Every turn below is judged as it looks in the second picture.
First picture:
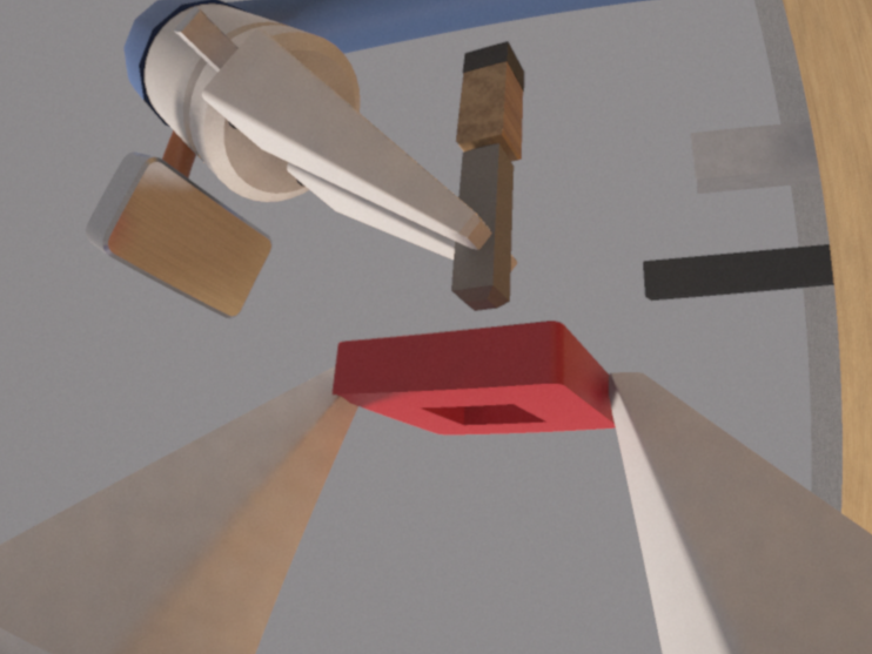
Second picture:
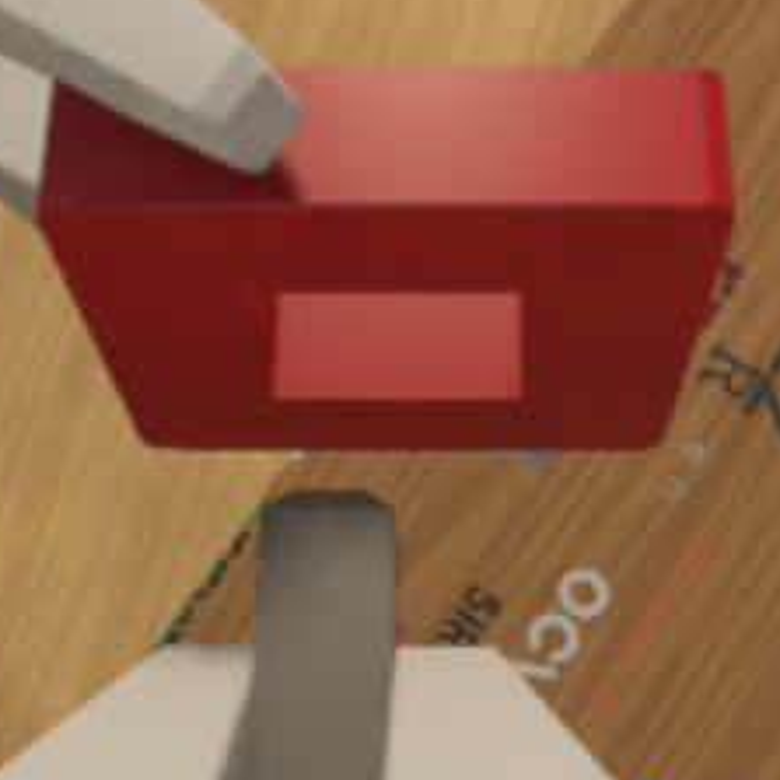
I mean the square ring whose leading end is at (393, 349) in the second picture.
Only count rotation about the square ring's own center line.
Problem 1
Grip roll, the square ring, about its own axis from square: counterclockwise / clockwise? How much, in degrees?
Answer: Clockwise, 20°

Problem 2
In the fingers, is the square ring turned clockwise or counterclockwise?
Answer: Clockwise
